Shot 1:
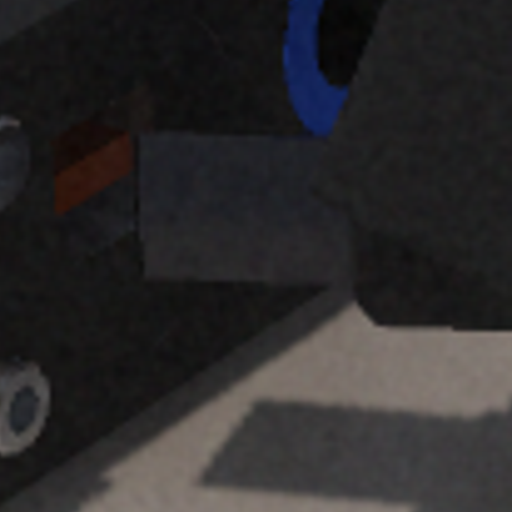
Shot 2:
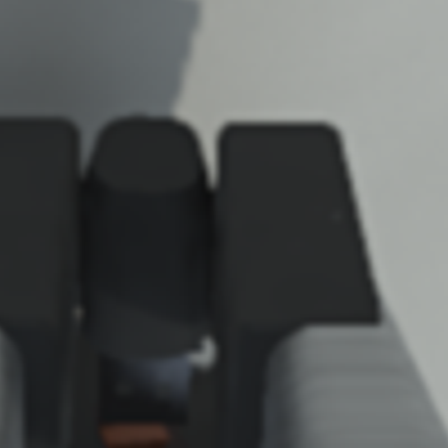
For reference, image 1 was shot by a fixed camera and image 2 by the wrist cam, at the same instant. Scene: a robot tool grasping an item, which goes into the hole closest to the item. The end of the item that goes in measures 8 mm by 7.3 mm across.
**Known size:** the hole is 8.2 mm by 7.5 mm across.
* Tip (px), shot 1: (162, 203)
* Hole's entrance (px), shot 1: (105, 177)
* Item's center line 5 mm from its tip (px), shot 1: (254, 206)
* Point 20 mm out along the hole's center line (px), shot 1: (425, 261)
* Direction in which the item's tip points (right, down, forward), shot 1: [-0.97, -0.02, 0.25]
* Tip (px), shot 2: (143, 395)
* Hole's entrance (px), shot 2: (136, 427)
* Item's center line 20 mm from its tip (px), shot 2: (146, 253)
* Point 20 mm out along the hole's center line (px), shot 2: (195, 267)
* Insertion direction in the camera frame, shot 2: [-0.27, 0.84, 0.47]
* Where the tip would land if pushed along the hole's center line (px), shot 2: (133, 422)
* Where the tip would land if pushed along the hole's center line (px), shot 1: (106, 188)
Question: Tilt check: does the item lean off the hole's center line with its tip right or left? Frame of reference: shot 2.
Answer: Right
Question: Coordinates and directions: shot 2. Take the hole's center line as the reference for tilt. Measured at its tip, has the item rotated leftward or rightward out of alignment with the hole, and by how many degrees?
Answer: Rightward, 12°
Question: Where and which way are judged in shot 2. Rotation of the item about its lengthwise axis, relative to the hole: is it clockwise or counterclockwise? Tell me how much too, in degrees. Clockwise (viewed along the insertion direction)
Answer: 23° clockwise
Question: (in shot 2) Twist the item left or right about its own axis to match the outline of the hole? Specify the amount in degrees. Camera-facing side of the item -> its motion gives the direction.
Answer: 23° right
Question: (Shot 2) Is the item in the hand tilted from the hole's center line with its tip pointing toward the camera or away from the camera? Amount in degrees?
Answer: 13° away
